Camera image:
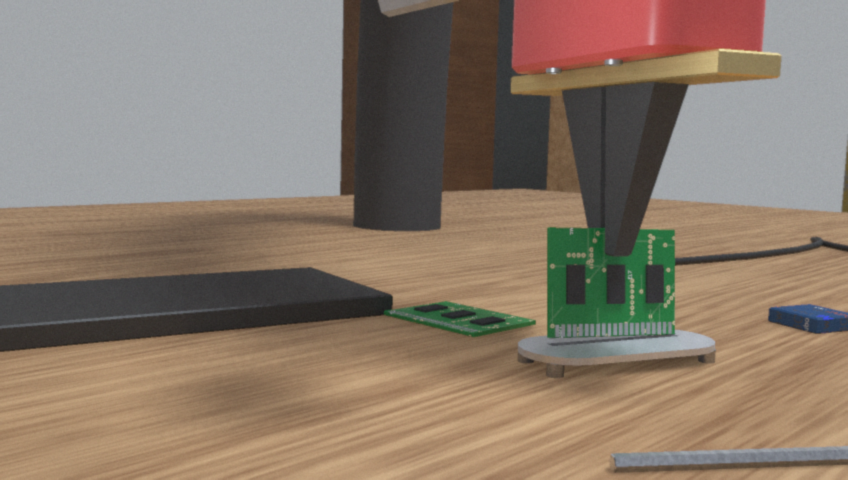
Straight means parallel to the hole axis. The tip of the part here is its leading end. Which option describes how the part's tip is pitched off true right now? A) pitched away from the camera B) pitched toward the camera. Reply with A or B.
B

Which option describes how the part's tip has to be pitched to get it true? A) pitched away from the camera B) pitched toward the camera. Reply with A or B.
A

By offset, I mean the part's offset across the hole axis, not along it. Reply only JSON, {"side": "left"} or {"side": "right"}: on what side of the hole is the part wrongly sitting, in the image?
{"side": "left"}

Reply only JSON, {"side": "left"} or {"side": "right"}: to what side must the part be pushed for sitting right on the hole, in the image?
{"side": "right"}

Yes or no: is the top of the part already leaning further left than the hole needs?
yes

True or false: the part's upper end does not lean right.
true

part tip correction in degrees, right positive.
-3
